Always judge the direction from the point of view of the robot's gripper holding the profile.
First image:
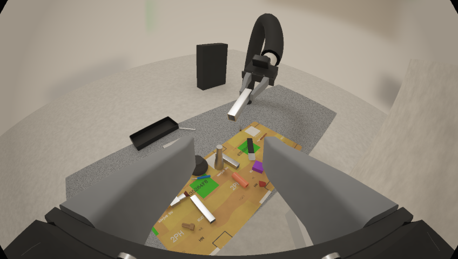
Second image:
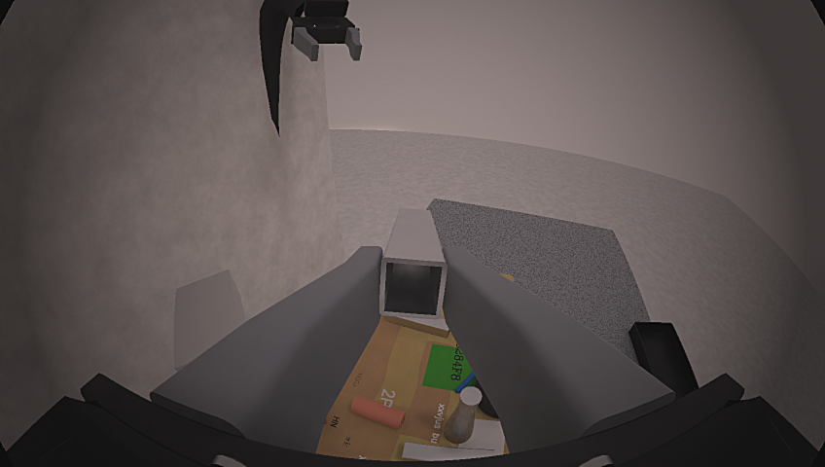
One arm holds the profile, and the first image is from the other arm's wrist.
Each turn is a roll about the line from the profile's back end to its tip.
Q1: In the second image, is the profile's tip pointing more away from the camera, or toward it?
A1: away
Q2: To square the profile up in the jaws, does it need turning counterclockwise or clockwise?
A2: counterclockwise
